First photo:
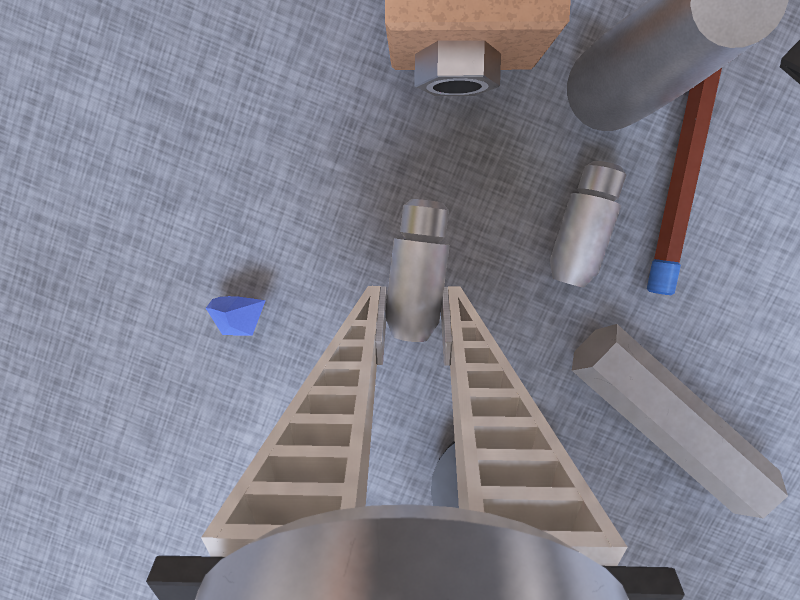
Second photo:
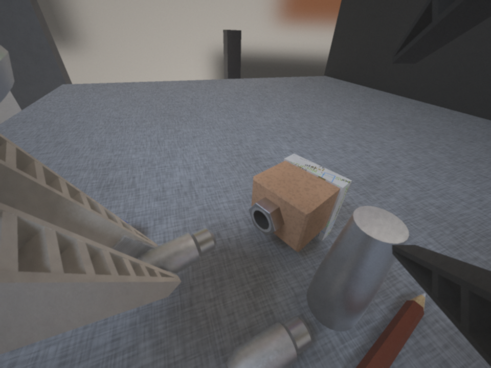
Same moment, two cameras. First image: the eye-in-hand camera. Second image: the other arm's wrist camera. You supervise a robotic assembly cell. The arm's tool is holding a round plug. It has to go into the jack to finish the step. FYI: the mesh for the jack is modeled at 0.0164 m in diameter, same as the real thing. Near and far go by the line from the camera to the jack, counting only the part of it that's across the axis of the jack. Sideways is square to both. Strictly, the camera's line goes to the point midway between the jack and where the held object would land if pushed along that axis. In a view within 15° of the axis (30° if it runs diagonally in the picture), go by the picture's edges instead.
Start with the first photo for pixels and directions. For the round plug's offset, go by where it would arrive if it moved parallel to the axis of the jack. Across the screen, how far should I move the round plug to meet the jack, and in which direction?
9.6 mm to the right

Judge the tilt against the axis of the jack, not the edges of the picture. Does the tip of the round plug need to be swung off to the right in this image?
No.
